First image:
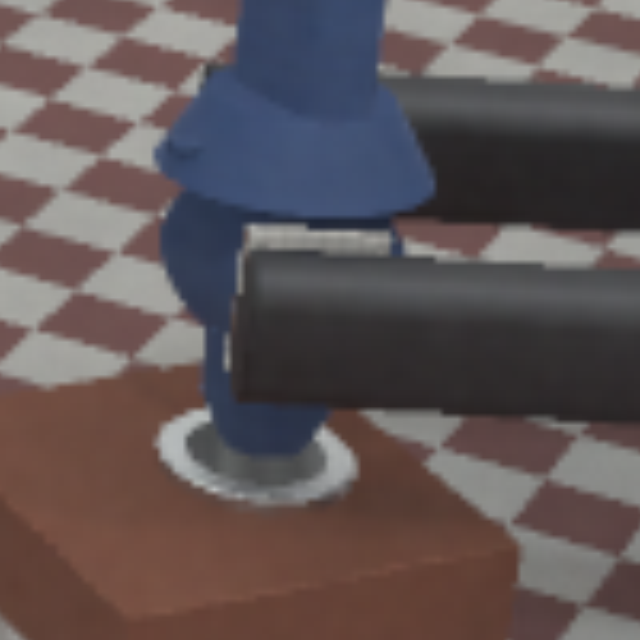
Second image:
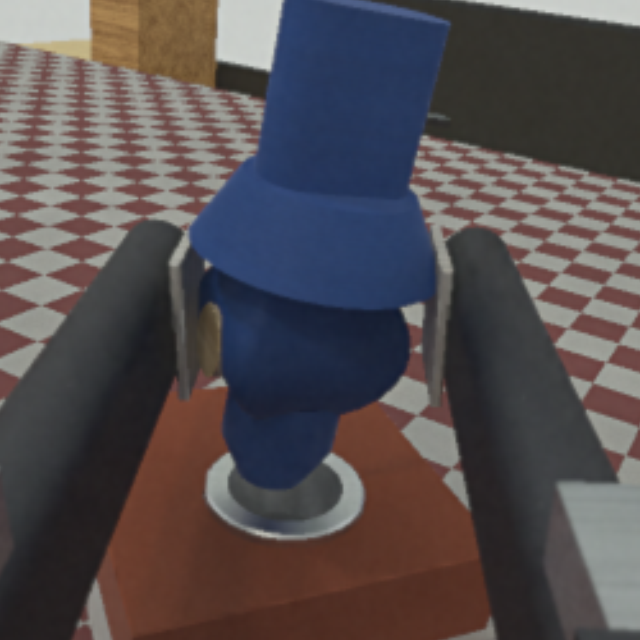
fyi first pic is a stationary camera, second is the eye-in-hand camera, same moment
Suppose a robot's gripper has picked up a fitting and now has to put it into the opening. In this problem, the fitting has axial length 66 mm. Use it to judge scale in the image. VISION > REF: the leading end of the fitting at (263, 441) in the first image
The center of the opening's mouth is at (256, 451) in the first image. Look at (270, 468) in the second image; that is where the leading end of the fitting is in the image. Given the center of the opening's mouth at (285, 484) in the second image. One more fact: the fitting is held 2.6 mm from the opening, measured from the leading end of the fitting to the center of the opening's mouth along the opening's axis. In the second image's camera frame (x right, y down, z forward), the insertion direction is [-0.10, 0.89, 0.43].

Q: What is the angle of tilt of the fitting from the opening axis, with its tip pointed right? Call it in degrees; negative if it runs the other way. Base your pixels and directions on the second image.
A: -5.9
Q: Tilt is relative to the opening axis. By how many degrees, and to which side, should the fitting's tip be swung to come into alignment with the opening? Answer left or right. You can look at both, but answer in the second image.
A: 5.9 degrees, right
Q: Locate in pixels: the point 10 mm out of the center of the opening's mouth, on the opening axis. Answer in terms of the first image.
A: (266, 378)
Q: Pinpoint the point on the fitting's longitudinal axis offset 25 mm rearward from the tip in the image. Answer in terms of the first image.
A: (284, 247)
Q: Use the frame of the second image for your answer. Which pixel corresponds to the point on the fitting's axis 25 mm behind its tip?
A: (302, 318)
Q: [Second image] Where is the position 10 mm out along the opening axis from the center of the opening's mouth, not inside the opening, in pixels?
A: (291, 427)
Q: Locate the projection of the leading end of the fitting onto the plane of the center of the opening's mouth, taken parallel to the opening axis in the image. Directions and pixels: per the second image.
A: (268, 483)
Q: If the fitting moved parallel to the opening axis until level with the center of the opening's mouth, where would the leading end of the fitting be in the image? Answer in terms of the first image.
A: (260, 461)
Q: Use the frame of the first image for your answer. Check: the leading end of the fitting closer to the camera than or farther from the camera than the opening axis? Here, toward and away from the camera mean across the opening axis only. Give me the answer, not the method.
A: closer
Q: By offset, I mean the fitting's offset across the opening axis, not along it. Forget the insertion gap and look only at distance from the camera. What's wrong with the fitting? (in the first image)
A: Too close to the camera.
